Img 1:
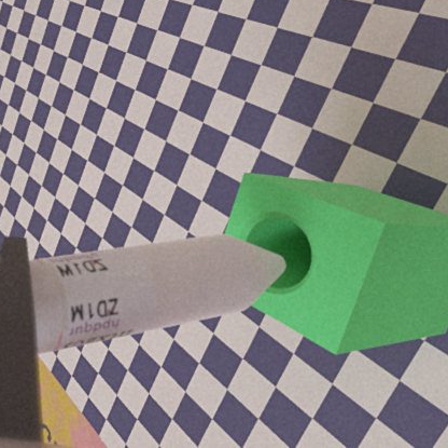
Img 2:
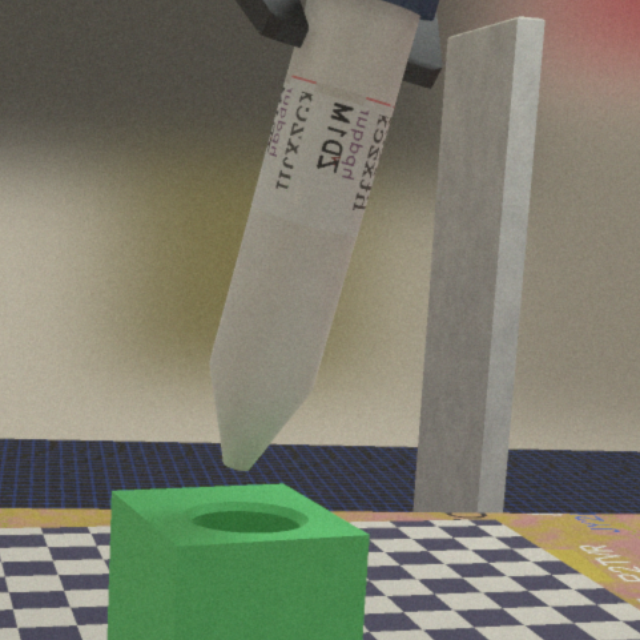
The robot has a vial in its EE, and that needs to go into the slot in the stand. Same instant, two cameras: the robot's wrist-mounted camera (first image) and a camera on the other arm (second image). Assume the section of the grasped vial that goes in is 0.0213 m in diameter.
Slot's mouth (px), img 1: [273, 252]
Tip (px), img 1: [277, 263]
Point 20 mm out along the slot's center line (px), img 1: [233, 252]
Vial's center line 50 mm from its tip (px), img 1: [133, 288]
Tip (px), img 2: [236, 466]
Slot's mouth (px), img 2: [245, 516]
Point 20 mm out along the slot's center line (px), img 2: [250, 417]
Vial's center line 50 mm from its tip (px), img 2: [303, 226]
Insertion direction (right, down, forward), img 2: [-0.06, 0.98, 0.19]
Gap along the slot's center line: 9 mm
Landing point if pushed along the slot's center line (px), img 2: [234, 508]
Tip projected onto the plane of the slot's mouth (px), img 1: [295, 263]
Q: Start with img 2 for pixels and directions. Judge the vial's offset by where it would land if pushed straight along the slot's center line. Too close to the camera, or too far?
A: Too far.
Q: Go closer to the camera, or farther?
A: Closer.
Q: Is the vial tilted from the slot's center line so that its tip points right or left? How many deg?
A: Left, 12 degrees
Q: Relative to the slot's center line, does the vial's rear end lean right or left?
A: Right
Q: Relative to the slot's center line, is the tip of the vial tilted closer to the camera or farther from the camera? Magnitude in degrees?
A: Farther, 3 degrees
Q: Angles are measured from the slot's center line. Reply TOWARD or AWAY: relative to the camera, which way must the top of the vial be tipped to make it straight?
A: AWAY
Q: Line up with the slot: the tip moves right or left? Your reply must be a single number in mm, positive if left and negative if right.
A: -2
